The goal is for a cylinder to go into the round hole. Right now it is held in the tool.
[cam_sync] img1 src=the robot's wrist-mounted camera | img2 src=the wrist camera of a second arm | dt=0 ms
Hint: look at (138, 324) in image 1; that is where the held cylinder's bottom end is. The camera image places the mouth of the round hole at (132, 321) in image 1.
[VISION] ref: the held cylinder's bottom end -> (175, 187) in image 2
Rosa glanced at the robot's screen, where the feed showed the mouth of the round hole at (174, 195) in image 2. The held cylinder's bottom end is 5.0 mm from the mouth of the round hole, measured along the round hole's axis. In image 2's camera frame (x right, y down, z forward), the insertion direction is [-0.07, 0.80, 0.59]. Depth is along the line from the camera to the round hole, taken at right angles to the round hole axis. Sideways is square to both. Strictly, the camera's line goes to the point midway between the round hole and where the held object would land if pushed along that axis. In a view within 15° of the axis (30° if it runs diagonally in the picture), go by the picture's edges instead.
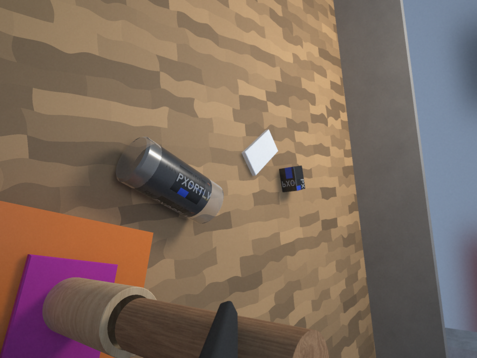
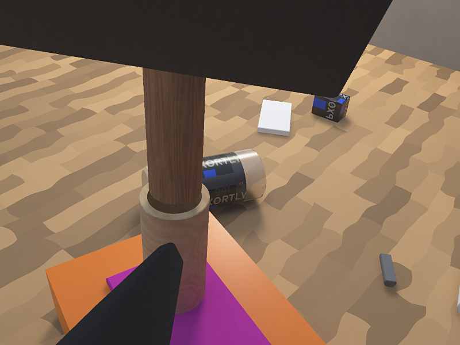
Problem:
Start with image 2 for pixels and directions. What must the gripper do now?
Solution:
It's lined up and straight, so push it straight in.
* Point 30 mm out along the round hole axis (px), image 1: (171, 332)
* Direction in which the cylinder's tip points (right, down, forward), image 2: [-0.07, 0.80, 0.59]
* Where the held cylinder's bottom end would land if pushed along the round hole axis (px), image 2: (175, 195)
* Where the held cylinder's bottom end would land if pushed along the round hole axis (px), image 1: (132, 322)
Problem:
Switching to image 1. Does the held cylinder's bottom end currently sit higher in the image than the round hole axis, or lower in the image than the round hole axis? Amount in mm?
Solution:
Lower, 0.3 mm
